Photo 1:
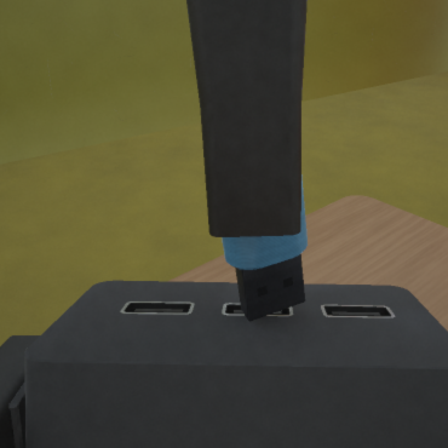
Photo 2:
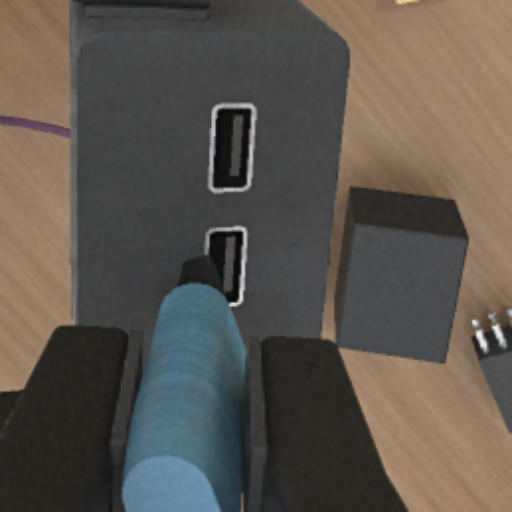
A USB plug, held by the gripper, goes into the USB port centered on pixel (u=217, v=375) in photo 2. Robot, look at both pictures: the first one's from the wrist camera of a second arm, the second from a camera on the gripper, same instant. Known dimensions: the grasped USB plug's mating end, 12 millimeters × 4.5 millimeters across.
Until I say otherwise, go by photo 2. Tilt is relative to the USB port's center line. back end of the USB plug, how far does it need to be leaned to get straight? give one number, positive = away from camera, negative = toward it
+12°
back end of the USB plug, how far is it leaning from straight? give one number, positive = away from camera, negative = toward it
-12°
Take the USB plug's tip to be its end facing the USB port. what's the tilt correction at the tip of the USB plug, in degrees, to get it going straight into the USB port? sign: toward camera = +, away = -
+12°
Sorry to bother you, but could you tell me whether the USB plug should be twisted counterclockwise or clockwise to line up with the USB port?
Clockwise
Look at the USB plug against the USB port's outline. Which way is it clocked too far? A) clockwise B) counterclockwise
B
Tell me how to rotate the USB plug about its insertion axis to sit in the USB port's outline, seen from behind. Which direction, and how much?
Clockwise, 21 degrees
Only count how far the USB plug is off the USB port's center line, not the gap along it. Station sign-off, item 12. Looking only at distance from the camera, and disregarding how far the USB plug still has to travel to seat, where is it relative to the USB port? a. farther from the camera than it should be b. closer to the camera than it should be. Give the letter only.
b
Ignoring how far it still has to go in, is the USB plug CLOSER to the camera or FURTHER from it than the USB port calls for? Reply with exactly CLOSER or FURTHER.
CLOSER
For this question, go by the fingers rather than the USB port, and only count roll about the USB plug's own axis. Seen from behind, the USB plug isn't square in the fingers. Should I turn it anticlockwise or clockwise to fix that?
clockwise
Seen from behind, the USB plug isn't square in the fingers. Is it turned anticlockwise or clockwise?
anticlockwise
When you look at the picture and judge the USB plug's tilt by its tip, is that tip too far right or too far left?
The tip is too far right.
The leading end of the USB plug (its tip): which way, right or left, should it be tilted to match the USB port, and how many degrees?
Left, 12°
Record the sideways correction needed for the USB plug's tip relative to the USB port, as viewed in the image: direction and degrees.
Left, 12°
